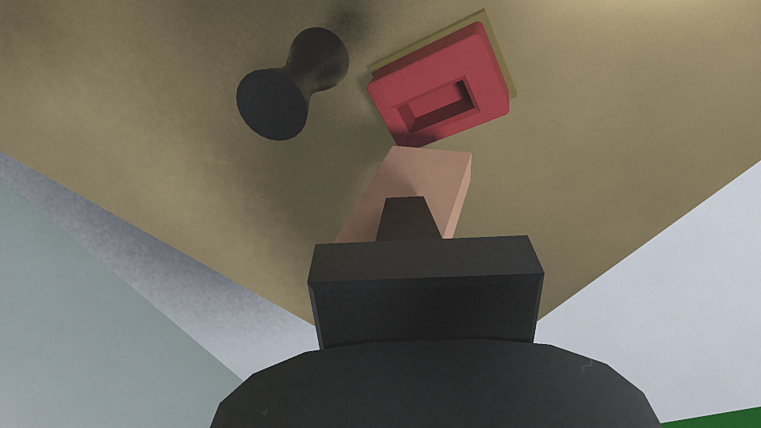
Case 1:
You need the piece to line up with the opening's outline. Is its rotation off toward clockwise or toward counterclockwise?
It's off toward clockwise.

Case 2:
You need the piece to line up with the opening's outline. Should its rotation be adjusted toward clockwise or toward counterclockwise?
It should be adjusted toward counterclockwise.

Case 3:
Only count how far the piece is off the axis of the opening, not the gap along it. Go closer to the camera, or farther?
Closer.

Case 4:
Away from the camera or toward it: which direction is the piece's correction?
Toward the camera.

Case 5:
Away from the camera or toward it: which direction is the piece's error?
Away from the camera.

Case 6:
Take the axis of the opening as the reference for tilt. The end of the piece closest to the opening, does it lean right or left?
It leans right.

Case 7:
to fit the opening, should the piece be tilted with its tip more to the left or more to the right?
left

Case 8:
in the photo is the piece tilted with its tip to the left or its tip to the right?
right

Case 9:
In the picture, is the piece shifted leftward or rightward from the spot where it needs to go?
It's shifted rightward.

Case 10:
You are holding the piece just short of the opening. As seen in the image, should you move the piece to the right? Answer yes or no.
No

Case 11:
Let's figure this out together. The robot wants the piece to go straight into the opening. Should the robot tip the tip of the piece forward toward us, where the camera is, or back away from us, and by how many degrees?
Back away from us, 3 degrees.

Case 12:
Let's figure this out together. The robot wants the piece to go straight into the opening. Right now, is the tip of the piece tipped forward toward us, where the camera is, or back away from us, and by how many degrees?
Forward toward us, 3 degrees.
